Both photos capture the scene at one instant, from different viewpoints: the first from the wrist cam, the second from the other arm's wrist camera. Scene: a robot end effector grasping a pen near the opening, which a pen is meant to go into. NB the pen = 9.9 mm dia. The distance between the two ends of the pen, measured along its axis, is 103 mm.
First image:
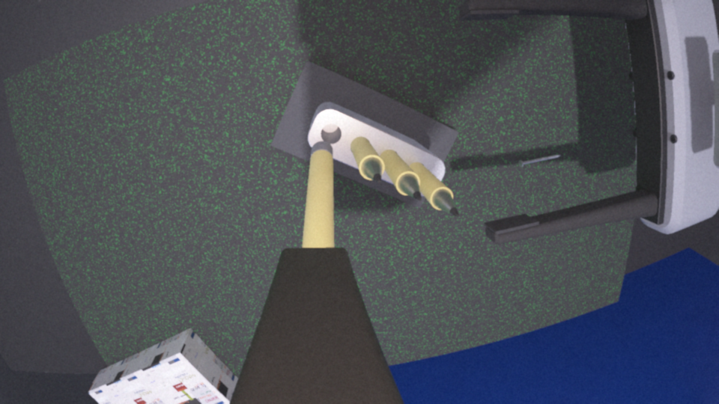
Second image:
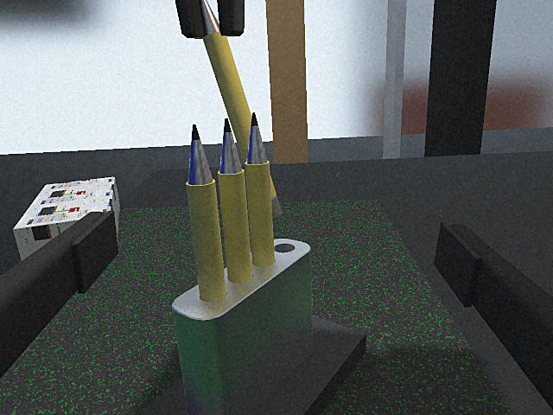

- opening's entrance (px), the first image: (331, 133)
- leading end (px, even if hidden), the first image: (322, 149)
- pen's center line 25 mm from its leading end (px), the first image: (320, 176)
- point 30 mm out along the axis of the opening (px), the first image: (332, 144)
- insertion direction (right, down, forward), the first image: [-0.10, -0.32, 0.94]
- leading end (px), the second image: (272, 218)
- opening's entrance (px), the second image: (283, 247)
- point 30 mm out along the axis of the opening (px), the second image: (280, 185)
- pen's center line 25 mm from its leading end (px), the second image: (256, 167)
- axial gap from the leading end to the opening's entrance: 13 mm
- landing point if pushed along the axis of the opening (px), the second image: (274, 243)
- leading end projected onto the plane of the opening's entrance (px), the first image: (322, 144)

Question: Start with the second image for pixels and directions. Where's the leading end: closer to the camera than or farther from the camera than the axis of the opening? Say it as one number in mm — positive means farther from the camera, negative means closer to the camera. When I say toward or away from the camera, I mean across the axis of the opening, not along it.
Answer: 5

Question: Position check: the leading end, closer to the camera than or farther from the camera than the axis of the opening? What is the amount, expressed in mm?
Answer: 5 mm farther

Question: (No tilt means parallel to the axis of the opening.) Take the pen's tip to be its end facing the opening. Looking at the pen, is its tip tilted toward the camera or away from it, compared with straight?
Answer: toward

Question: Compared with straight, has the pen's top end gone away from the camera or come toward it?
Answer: Away

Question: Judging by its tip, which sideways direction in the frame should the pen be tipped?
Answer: Left

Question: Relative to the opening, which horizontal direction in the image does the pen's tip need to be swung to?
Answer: Left
